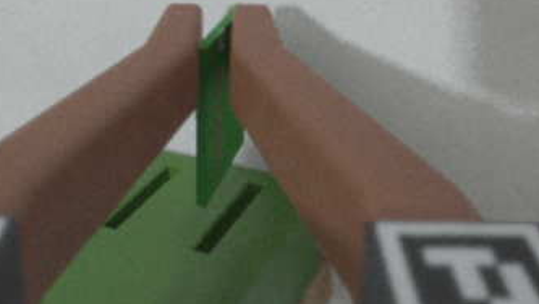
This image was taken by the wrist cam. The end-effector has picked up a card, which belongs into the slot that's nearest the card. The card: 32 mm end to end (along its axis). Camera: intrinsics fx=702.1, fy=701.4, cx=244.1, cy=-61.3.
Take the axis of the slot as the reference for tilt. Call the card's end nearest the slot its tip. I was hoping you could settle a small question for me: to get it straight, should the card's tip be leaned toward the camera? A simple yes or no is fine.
Yes

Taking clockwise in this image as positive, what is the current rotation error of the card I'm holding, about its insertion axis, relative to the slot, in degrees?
-10°

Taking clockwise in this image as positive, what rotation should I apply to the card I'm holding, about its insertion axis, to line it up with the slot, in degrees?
+10°

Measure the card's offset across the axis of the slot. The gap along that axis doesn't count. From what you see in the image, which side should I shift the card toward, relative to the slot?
The right

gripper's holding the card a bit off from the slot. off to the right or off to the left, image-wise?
to the left

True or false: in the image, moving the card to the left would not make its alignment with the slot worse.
False

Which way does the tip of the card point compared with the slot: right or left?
Left

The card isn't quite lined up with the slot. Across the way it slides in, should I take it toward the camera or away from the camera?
away

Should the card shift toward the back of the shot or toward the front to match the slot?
Toward the back

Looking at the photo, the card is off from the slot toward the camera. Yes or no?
Yes

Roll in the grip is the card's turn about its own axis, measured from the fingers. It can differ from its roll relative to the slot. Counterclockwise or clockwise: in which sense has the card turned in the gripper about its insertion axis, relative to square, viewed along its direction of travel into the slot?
Clockwise
